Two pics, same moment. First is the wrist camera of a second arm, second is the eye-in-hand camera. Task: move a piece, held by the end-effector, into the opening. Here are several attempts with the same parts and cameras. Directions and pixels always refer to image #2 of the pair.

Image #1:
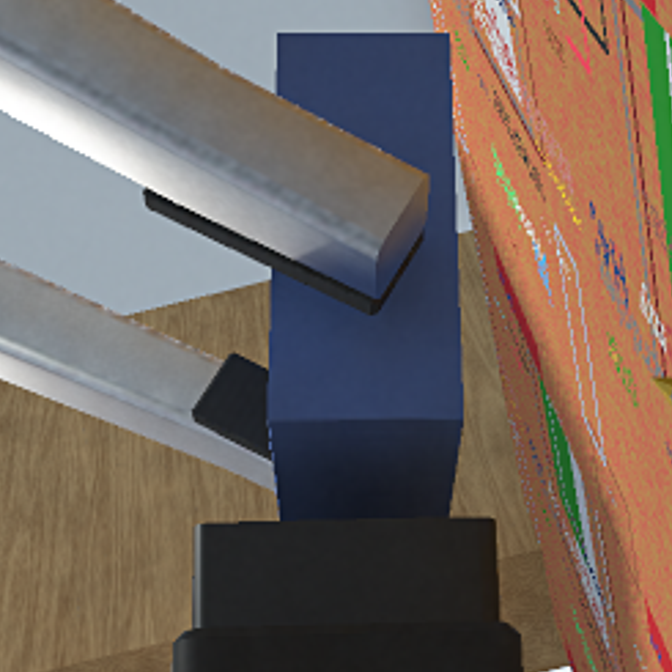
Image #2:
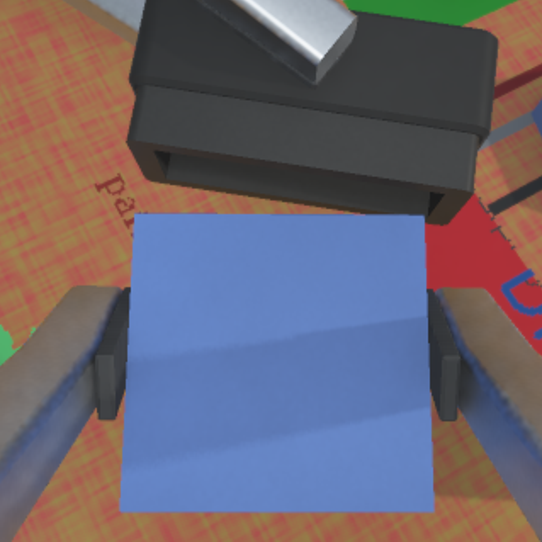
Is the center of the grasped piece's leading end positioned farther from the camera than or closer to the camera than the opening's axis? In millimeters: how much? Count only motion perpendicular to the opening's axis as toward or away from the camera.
1.9 mm farther
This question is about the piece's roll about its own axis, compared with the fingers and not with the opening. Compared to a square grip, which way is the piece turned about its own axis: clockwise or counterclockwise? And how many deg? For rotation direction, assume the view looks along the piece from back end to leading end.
0°
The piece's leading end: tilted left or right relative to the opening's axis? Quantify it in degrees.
8° left
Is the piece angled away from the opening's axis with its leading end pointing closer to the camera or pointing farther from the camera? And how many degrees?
1° closer
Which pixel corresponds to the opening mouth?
[297, 186]

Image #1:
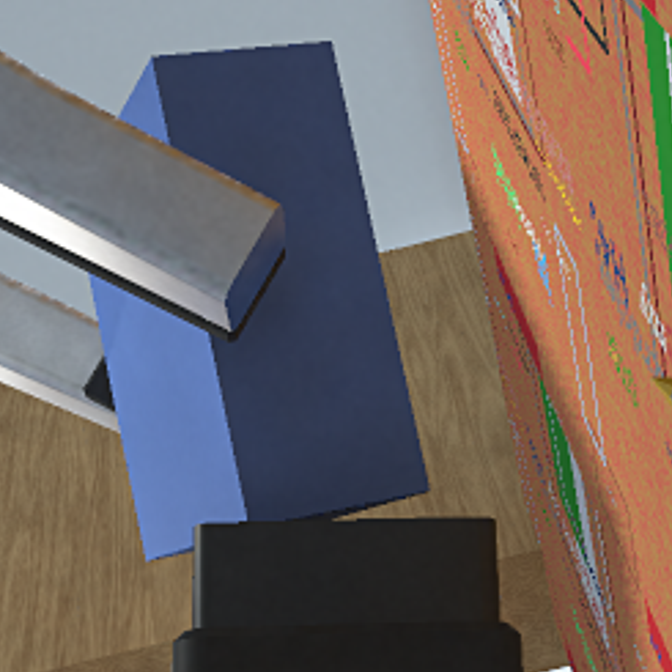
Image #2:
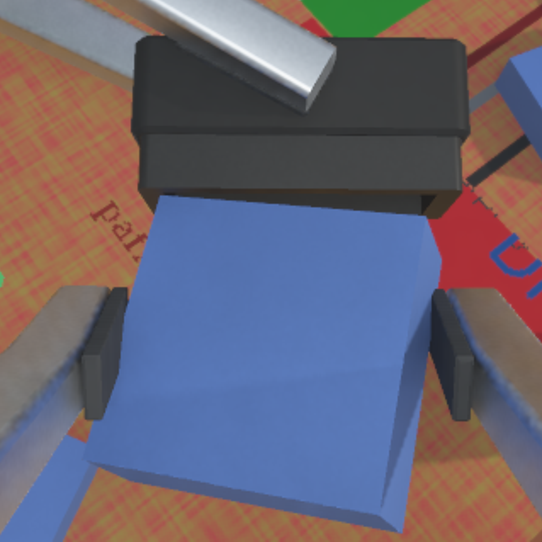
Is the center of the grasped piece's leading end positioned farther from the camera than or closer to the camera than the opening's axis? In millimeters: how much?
6.8 mm closer
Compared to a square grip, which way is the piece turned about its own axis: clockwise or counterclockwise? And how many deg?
17° counterclockwise
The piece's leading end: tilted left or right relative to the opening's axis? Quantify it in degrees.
12° right
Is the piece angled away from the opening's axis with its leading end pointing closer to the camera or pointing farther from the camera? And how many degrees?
11° farther
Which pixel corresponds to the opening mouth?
[299, 204]

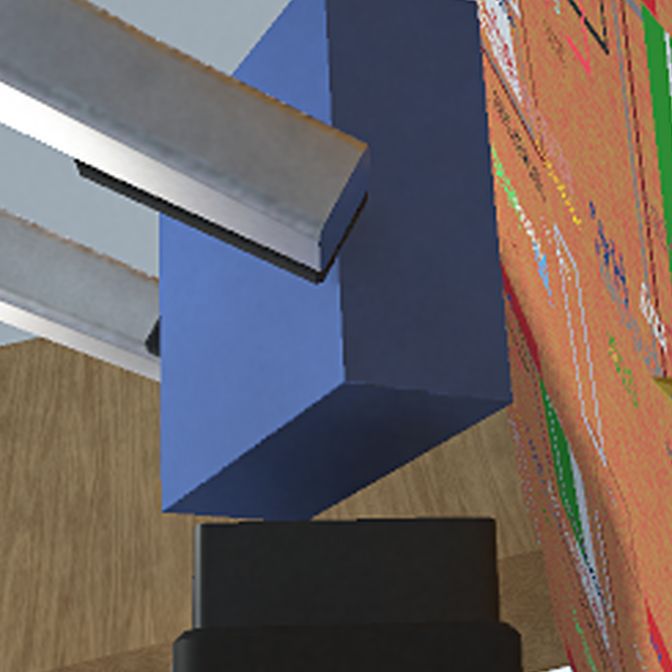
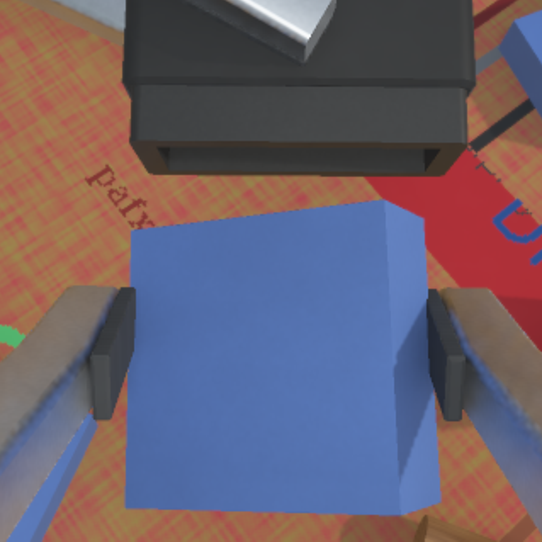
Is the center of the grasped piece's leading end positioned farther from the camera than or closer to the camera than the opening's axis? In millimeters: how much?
2.1 mm closer
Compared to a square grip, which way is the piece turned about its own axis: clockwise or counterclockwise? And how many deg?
27° counterclockwise
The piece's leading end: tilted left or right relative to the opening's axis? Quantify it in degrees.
2° left
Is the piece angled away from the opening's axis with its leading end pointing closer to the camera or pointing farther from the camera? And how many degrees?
2° farther
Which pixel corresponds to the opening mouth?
[298, 160]

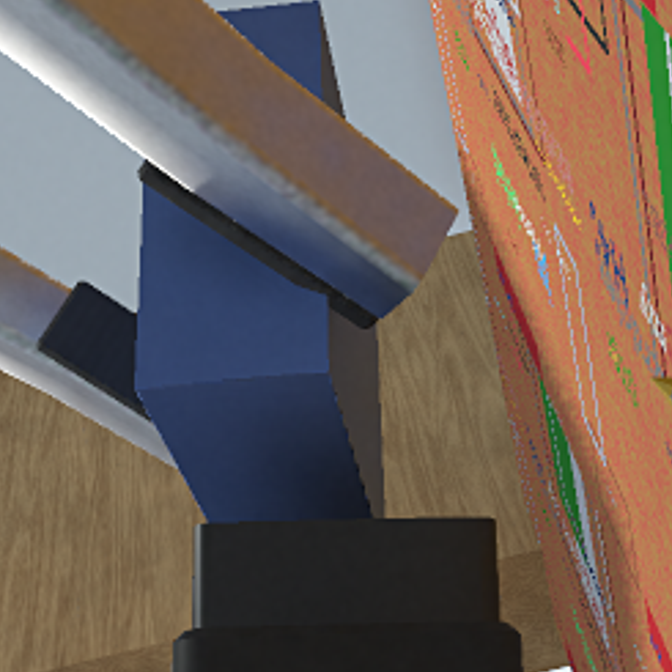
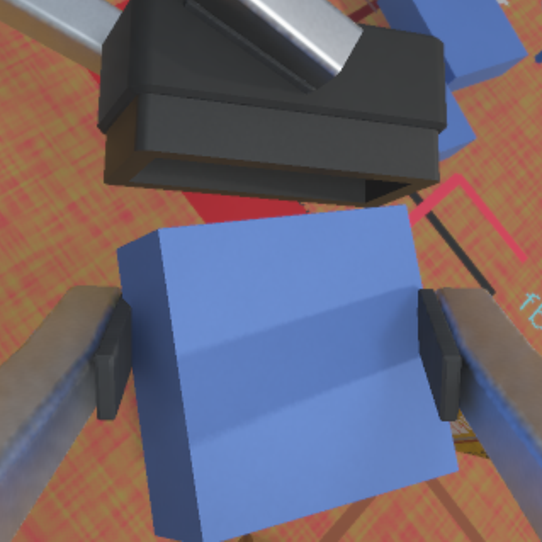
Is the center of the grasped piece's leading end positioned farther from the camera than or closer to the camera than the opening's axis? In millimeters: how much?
7.0 mm closer
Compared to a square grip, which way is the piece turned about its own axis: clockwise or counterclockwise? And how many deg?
29° clockwise
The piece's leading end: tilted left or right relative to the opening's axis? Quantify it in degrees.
10° left
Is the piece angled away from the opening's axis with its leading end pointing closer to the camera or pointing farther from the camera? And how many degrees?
3° closer
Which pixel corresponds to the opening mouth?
[271, 182]

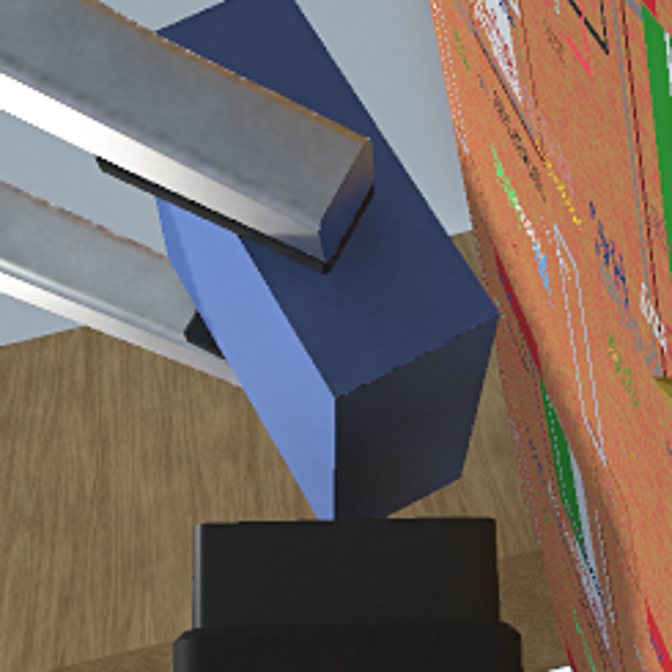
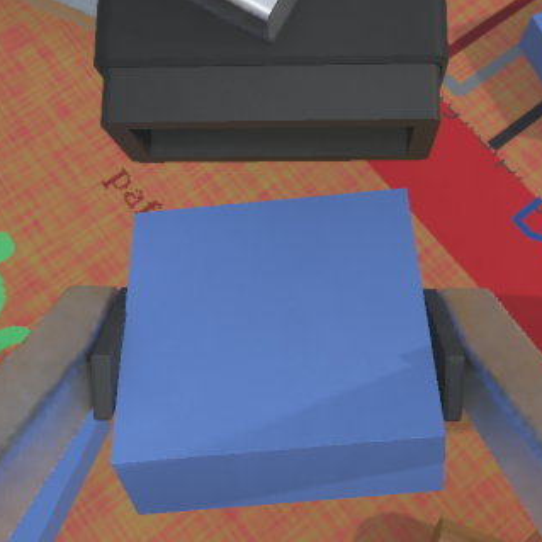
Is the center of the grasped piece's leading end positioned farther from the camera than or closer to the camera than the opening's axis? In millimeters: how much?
6.1 mm farther
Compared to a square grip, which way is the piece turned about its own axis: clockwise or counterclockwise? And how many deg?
6° counterclockwise
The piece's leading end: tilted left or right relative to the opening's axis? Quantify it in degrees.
2° left
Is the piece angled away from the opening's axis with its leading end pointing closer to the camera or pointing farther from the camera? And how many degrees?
28° farther
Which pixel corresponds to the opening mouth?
[274, 142]

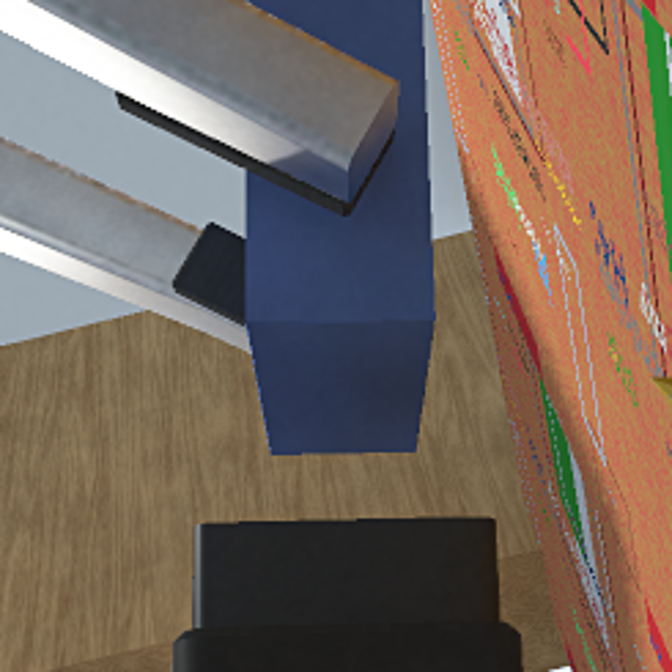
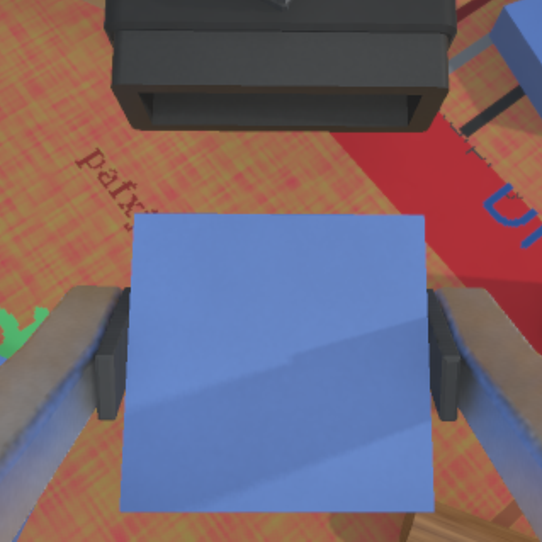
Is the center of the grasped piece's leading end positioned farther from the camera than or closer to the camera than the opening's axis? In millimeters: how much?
0.0 mm
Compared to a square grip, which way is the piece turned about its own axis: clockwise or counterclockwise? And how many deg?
0°
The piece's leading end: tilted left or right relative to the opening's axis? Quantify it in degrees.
0°
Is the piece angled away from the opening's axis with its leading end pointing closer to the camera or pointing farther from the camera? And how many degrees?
0°
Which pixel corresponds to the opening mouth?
[280, 110]
